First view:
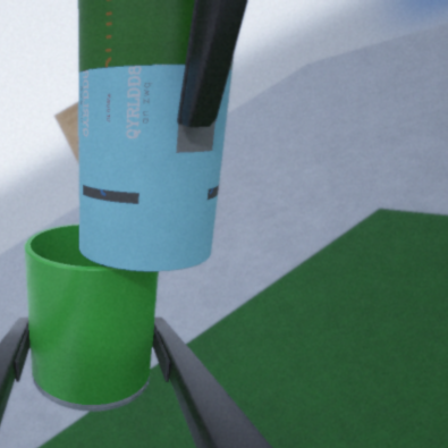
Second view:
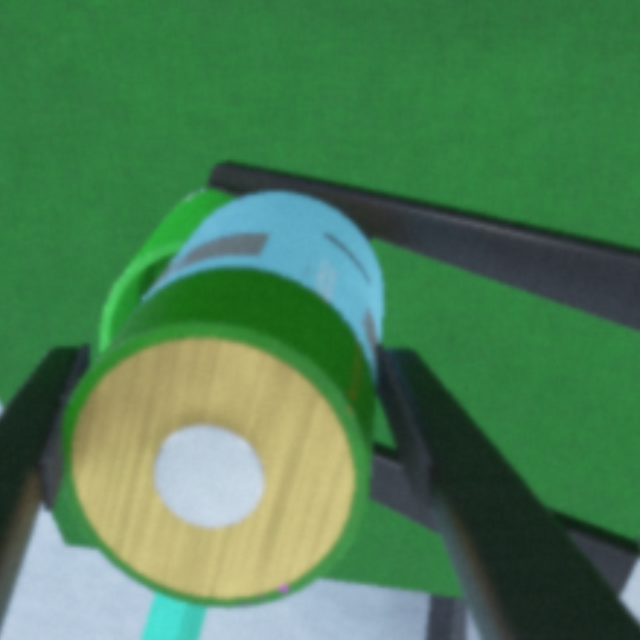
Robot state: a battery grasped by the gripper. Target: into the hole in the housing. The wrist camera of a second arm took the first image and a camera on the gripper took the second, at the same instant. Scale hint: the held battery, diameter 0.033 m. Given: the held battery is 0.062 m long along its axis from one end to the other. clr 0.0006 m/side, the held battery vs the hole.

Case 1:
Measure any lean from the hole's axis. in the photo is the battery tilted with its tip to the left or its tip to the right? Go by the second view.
right

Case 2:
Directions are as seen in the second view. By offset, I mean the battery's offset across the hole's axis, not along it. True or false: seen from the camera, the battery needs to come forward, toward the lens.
False

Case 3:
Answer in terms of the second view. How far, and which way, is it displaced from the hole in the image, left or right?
8 mm right
